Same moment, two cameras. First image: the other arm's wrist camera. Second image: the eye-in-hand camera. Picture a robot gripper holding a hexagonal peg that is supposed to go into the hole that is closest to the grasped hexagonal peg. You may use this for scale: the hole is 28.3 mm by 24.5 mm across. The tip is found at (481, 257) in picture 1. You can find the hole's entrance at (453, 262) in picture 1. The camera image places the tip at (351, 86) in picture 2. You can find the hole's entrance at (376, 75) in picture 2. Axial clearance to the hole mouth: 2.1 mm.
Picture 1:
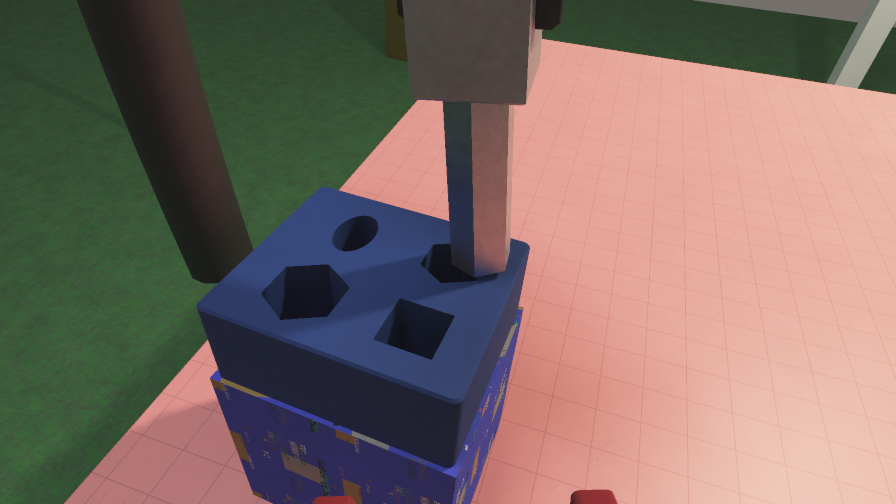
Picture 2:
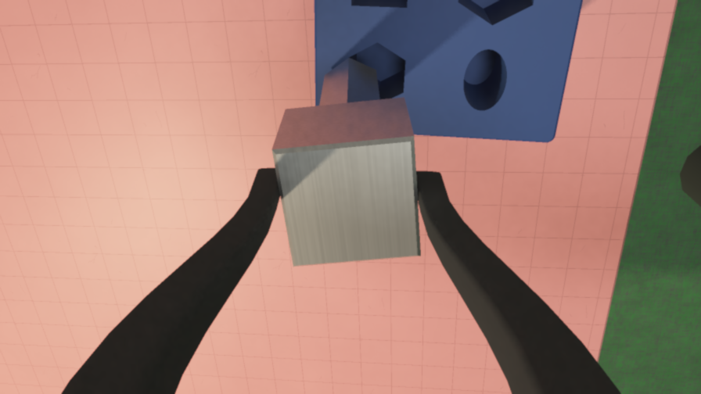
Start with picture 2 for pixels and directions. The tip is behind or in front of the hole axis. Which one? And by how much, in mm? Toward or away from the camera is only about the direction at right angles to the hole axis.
behind, 7.5 mm

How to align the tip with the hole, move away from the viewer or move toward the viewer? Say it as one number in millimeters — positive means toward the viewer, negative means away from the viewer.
+7.5

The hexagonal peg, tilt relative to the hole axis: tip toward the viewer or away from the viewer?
away

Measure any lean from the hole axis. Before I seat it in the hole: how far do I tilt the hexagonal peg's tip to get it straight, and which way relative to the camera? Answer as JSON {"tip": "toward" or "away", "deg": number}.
{"tip": "toward", "deg": 2}

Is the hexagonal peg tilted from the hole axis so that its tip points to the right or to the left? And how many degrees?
left, 6°

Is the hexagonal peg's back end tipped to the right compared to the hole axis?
yes

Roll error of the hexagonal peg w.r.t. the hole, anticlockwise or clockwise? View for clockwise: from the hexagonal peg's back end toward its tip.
anticlockwise

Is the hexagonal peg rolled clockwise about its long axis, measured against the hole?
no
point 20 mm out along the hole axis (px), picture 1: (456, 223)
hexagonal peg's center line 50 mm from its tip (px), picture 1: (479, 150)
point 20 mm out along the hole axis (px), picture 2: (372, 89)
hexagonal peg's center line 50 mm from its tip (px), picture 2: (351, 127)
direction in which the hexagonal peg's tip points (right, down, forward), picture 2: [0.01, -0.46, 0.89]
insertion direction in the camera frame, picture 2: [0.11, -0.47, 0.88]
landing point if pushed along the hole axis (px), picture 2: (352, 85)
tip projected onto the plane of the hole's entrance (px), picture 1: (480, 261)
